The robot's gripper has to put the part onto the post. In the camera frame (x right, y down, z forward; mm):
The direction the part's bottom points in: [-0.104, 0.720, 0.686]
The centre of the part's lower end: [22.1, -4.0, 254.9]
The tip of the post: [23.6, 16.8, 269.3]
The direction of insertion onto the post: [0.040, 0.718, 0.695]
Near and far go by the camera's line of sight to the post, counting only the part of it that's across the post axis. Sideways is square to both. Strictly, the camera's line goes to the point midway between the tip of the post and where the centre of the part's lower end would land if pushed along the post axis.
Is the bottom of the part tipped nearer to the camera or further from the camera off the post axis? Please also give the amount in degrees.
nearer, 1°
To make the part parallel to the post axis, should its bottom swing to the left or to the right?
right
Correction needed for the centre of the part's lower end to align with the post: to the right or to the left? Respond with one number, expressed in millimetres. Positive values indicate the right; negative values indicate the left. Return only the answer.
0.8
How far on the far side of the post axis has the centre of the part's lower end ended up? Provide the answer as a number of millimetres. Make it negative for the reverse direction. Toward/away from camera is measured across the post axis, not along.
4.0
